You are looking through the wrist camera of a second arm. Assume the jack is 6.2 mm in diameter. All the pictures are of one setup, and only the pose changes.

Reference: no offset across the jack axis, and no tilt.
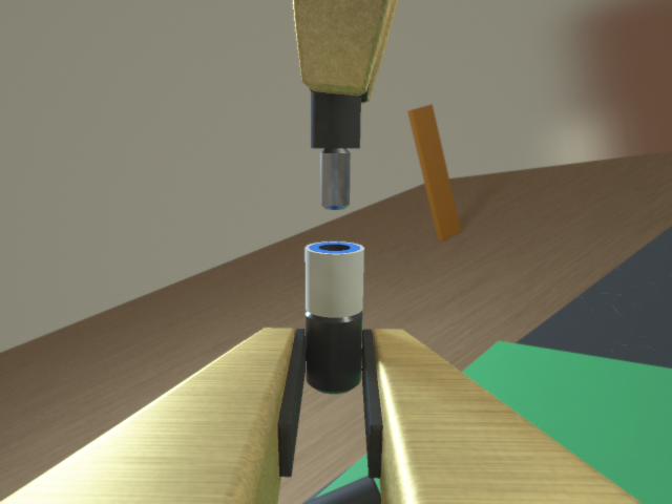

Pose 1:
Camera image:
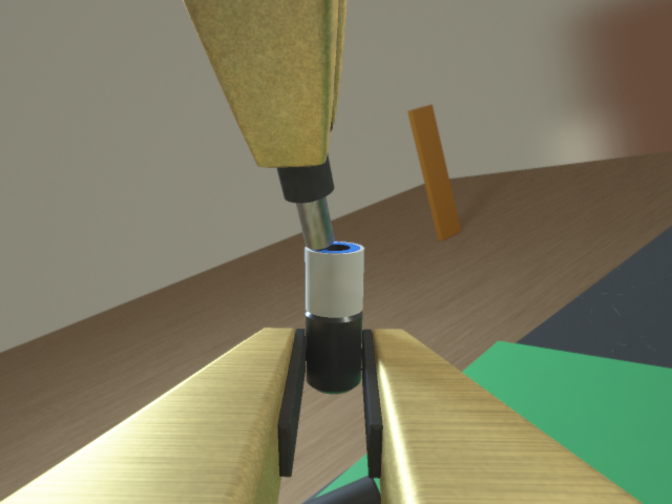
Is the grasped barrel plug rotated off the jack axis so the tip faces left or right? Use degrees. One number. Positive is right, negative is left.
+11

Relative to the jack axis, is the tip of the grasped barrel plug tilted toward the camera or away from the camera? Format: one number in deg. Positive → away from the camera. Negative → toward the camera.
+17

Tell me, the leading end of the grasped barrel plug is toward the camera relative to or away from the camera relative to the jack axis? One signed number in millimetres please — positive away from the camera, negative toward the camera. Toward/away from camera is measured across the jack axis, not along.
-2.1
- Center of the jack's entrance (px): (334, 247)
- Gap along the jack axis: 0.8 mm

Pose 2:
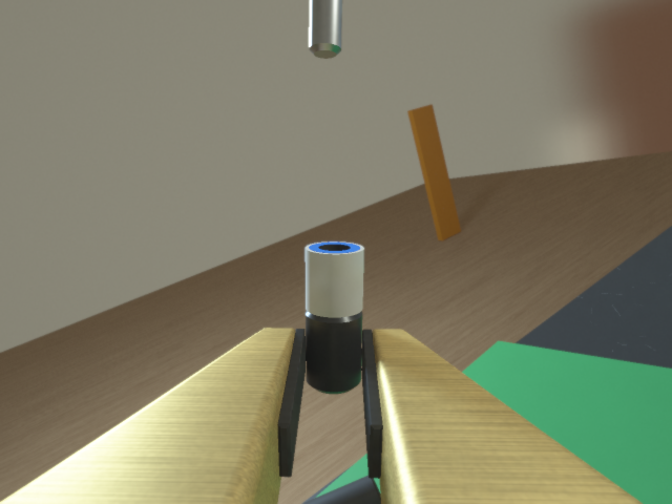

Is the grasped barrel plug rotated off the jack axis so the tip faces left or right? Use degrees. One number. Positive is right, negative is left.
-1

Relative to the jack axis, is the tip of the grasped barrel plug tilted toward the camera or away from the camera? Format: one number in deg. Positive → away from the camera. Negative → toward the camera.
-11

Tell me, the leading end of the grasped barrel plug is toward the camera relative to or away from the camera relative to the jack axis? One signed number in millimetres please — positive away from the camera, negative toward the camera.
-2.8
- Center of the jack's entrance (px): (334, 247)
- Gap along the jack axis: 34.1 mm

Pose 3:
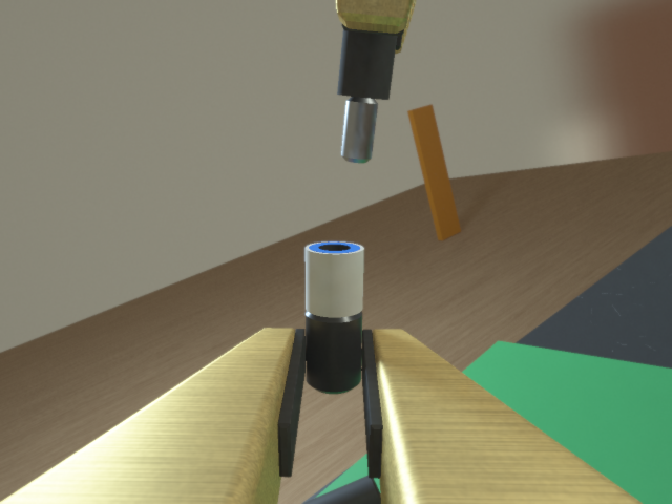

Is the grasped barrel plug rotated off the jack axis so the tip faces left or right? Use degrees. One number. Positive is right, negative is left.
-5

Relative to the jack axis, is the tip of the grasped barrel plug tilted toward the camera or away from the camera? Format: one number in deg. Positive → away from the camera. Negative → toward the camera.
+6

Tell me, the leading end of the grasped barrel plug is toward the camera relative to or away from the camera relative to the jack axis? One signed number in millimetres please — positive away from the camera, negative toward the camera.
-1.8
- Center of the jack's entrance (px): (334, 247)
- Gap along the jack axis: 16.3 mm

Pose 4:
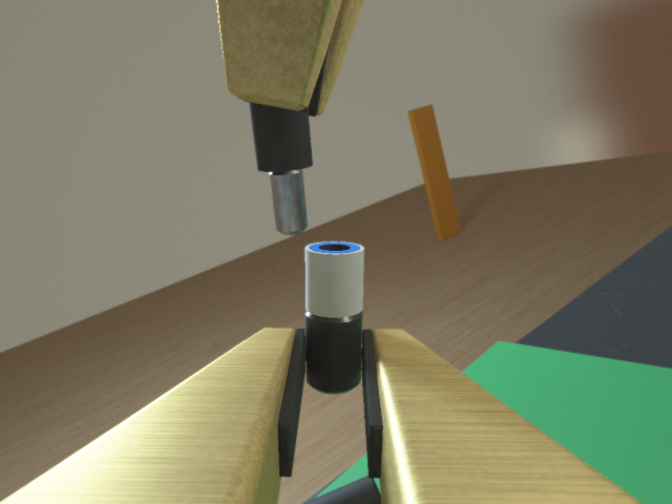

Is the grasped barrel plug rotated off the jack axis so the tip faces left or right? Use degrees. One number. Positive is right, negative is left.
+5

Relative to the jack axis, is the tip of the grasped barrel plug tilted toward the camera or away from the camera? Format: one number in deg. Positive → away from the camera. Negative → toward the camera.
+6

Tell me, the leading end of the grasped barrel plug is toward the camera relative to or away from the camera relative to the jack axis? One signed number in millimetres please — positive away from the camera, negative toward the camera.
-8.9
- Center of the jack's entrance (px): (334, 247)
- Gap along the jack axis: 4.7 mm

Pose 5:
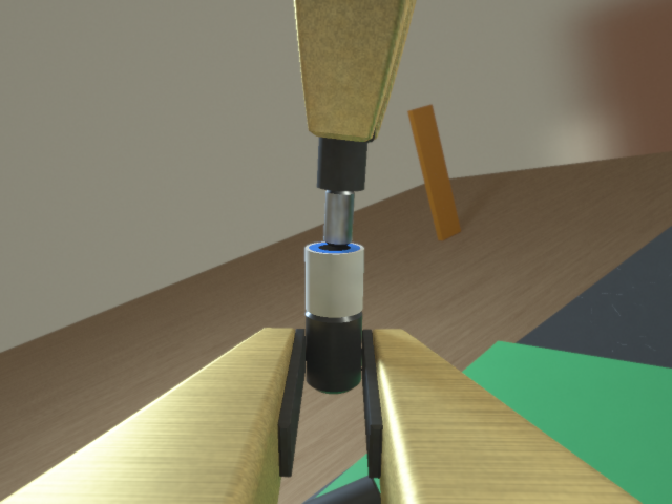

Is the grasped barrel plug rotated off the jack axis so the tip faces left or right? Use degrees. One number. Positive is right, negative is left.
-3

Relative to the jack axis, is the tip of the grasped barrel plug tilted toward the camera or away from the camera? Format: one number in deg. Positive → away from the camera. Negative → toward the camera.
+3

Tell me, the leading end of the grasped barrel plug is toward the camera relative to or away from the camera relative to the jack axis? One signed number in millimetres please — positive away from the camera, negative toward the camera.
+1.5
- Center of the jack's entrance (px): (334, 247)
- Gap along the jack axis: 0.3 mm

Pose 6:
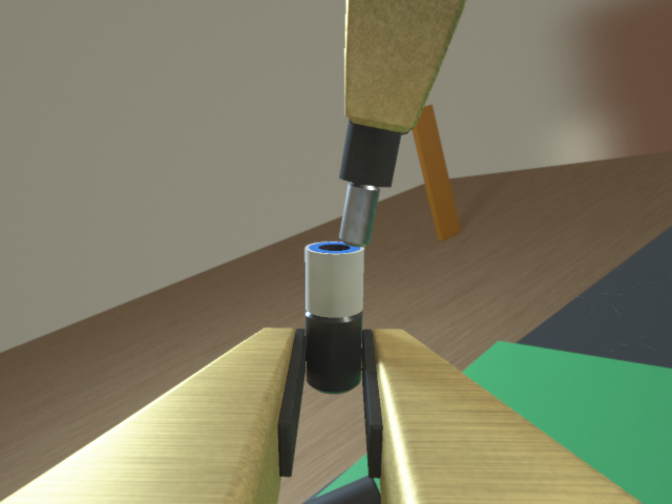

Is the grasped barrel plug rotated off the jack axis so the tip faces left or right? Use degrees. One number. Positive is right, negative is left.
-9

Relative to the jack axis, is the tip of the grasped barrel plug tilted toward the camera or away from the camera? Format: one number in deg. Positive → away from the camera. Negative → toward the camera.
+2

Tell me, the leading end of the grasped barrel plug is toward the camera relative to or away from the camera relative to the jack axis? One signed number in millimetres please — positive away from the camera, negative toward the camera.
-7.1
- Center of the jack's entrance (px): (334, 247)
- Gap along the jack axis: 2.2 mm

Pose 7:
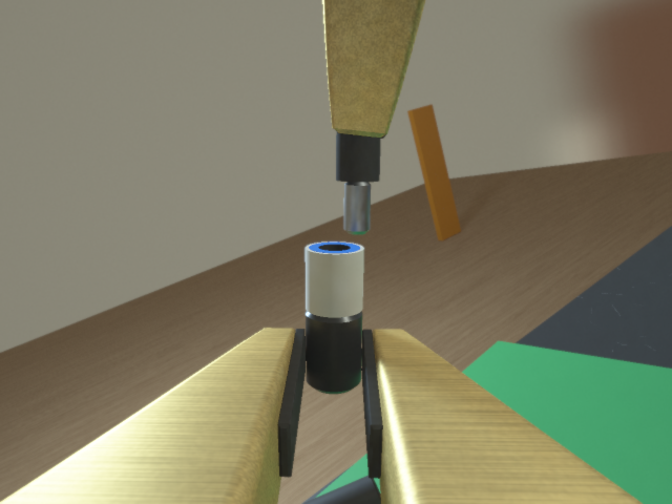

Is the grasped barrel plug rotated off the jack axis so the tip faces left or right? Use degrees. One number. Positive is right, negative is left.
0

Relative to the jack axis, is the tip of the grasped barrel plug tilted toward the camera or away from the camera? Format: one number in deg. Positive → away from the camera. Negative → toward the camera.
0

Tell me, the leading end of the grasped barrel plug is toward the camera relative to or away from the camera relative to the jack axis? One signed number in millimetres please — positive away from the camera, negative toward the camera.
+10.3
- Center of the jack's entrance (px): (334, 247)
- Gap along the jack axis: 0.9 mm
